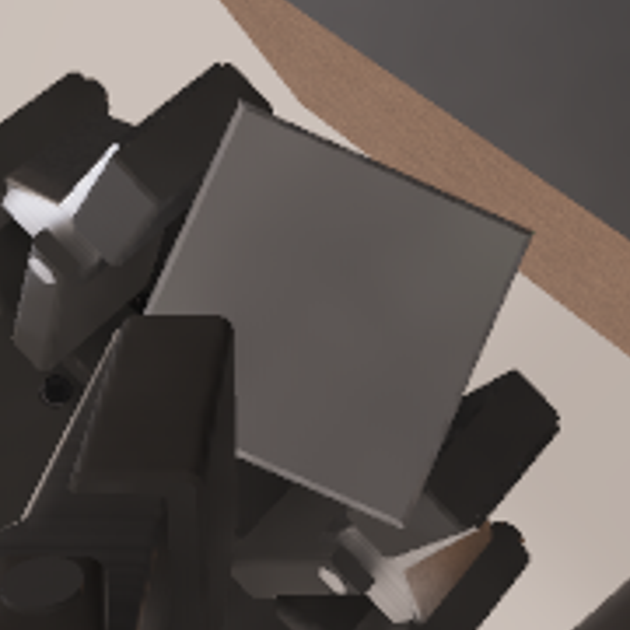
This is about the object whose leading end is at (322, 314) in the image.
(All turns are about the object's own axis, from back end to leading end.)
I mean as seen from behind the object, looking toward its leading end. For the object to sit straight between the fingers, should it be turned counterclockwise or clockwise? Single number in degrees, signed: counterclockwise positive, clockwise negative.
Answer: 23
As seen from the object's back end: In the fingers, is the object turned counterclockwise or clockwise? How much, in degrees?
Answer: clockwise, 23 degrees
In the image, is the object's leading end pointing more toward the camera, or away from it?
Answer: toward
